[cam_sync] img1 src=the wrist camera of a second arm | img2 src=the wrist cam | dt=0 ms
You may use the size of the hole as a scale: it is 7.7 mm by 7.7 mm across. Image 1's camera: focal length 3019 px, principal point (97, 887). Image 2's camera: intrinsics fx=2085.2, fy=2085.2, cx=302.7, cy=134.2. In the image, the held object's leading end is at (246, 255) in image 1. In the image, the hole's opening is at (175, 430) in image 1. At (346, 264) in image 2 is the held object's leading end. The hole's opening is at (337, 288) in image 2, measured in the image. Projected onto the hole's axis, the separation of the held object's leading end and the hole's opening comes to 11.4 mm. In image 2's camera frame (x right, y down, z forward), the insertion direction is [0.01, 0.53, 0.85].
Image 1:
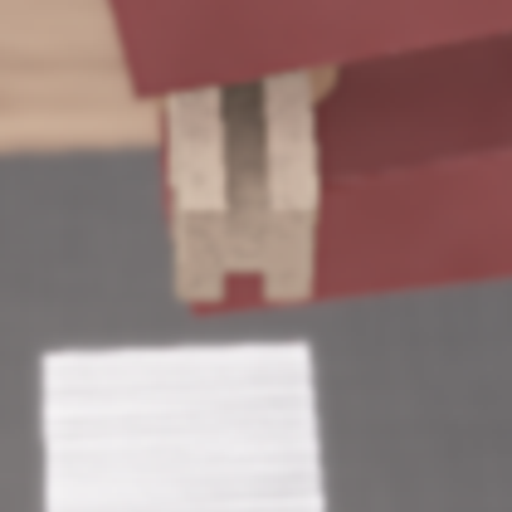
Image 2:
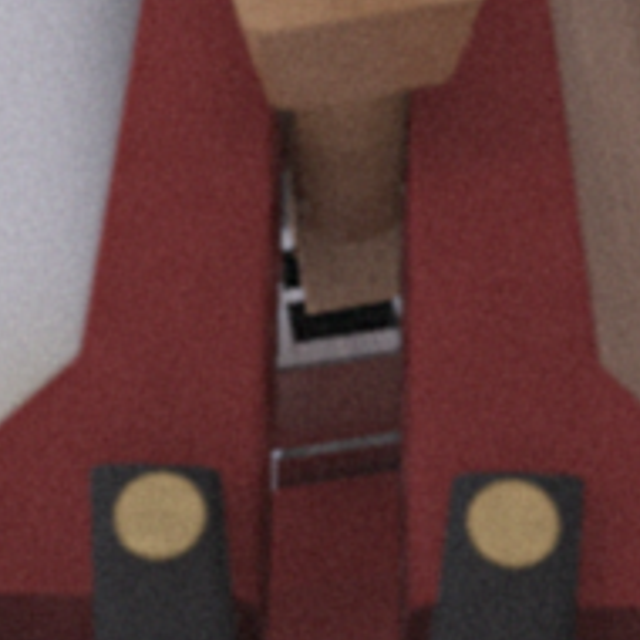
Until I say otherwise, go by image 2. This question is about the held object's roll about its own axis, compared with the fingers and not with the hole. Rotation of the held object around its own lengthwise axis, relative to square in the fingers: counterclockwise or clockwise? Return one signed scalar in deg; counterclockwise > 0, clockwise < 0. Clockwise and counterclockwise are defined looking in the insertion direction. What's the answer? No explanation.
12.2
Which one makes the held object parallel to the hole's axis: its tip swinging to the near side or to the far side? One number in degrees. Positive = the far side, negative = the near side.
-0.9
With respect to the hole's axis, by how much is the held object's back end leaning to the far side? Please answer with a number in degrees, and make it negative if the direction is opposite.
-0.9
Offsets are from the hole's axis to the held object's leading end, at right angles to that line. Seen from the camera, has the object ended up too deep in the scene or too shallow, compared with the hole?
Too shallow
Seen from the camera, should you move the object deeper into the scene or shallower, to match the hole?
Deeper
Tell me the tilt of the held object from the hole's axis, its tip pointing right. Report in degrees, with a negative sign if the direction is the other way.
0.9
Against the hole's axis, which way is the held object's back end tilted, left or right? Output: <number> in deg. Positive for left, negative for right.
0.9
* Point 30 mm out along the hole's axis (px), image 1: (150, 11)
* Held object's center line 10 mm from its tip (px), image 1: (237, 115)
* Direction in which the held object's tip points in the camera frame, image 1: [0.02, 0.85, -0.52]
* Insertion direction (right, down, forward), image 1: [0.03, 0.84, -0.53]
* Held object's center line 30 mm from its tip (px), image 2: (342, 30)
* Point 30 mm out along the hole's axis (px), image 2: (339, 73)
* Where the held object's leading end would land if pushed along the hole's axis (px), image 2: (345, 336)
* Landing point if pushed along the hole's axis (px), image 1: (259, 424)
